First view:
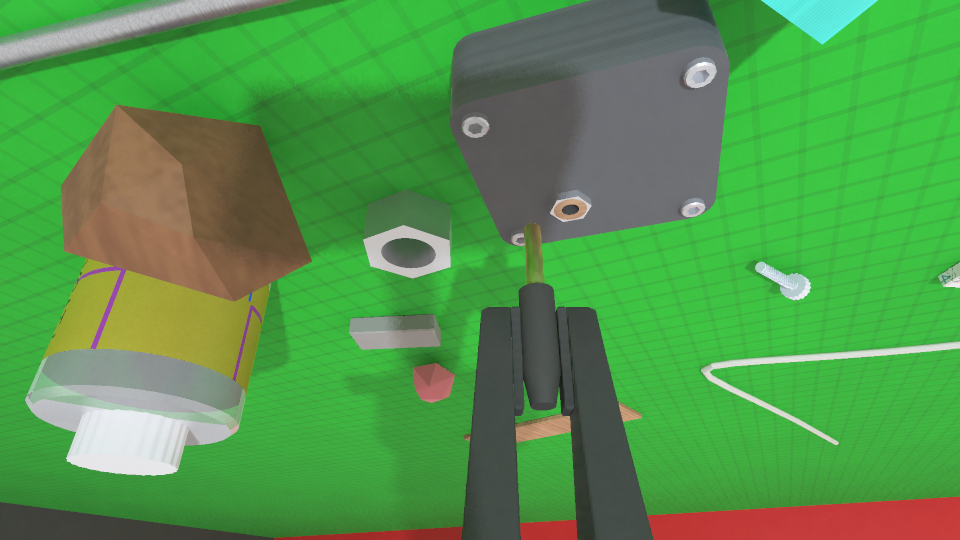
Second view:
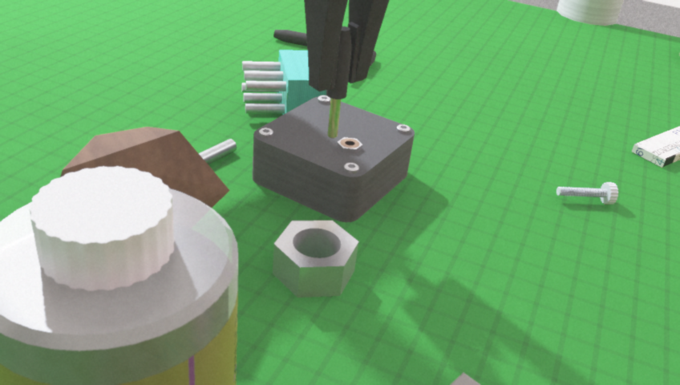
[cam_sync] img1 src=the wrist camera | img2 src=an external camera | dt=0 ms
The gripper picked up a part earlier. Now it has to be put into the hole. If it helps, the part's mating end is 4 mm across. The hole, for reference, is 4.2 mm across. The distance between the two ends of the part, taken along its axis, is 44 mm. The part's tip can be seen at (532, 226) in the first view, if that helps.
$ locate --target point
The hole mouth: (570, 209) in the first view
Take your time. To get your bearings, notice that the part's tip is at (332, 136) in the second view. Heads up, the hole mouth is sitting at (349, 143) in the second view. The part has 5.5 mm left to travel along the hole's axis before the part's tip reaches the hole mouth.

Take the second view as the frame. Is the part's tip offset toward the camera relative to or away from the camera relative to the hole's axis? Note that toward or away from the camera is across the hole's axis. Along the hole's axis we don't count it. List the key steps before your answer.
The second view: leading end at (332, 136), hole at (349, 143)
The first view: leading end at (532, 226), hole at (570, 209)
Let g be the gap along the axis, d the offset away from the second view's camera, and s the offset to the right in the second view
s ≈ -7.3 mm
In the second view it looks 1.7 mm out along the axis: 0.88 g + 0.48 d + 0.01 s = 1.7
In the first view it looks -9.4 mm across the axis (right is positive): 0.83 d + 0.56 s = -9.4
Solving: g = 5.5 mm, d = -6.4 mm
So: toward
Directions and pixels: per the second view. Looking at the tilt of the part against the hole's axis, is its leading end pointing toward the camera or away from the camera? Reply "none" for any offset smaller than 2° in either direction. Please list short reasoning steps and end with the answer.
If it were straight, the part would be seen about 62° from end-on
It's seen about 62° from end-on
Its tail end leans 62 - 62 = 0°
So: none
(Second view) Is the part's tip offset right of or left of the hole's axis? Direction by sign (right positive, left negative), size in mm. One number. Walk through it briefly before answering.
Leading end at (332, 136), hole at (349, 143)
Gap along the axis ≈ 5.5 mm
Pushed straight in, it lands at (331, 148)
Its miss has a component of 18.1 px left
Scale that way ≈ 2.47 px/mm
Offset = 18.1 / 2.47 = 7.3 mm
So: -7.3
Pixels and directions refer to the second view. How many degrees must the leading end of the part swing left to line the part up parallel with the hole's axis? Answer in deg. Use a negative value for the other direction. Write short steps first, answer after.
Leading end at (332, 136)
30 mm back along its center line: (339, 65)
If it were straight, that would be at (339, 65)
The difference has a component of 0.6 px left
At about 2.7 px/mm, that's 0.6 / 2.7 = 0.2 mm
Its tail end leans asin(0.2 / 30) = 0° that way
So: 0
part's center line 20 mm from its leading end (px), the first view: (536, 299)
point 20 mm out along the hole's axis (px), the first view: (578, 279)
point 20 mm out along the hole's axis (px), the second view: (355, 98)
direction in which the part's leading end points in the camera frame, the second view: [-0.09, 0.84, 0.54]
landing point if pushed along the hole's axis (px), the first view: (530, 208)
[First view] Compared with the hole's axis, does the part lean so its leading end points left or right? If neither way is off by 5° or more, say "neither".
neither
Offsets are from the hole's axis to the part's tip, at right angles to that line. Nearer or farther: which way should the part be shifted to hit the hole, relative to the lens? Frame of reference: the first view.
Farther
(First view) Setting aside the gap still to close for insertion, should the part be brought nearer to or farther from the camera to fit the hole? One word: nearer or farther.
farther
